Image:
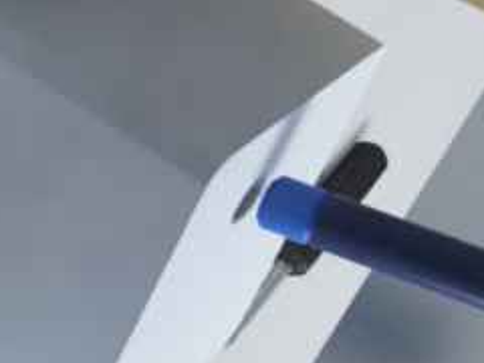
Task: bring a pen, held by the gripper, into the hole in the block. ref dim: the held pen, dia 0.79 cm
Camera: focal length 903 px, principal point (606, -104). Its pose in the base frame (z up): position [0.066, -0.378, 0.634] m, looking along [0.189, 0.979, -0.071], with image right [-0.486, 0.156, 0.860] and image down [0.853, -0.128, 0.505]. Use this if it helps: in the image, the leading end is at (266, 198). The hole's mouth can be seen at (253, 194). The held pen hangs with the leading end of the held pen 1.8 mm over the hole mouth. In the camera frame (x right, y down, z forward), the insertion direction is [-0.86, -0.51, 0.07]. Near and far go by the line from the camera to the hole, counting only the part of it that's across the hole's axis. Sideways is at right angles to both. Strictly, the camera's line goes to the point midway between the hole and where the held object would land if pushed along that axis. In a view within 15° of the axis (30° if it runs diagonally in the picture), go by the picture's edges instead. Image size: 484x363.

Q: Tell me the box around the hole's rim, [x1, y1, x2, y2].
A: [233, 168, 273, 221]
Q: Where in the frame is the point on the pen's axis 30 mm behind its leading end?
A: (456, 268)
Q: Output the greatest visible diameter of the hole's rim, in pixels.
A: 66 px
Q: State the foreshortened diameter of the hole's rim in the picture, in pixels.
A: 13 px
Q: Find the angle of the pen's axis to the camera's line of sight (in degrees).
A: 77.5°
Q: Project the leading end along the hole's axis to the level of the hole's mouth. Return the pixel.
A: (256, 192)
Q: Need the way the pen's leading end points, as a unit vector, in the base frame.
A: [0.16, -0.10, -0.98]
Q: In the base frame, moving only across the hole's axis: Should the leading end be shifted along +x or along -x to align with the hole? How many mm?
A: 0 mm
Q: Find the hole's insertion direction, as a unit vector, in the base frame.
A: [0.00, 0.00, -1.00]
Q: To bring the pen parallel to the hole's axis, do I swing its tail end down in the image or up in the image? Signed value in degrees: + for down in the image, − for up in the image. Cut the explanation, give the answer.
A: 11.0
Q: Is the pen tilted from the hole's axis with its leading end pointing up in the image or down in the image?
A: Down
